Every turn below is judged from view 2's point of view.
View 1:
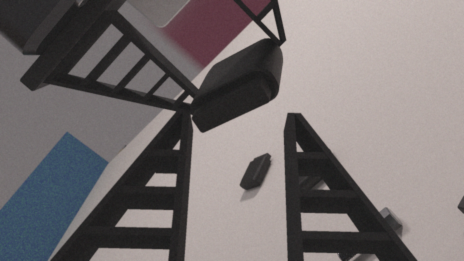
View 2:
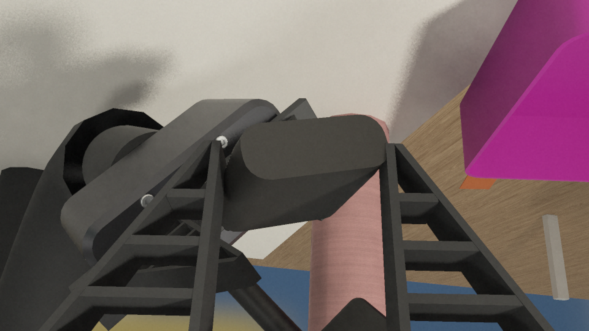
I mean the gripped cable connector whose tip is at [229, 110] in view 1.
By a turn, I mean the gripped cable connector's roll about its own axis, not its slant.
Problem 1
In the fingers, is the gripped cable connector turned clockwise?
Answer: No
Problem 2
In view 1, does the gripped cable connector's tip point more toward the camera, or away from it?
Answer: Toward
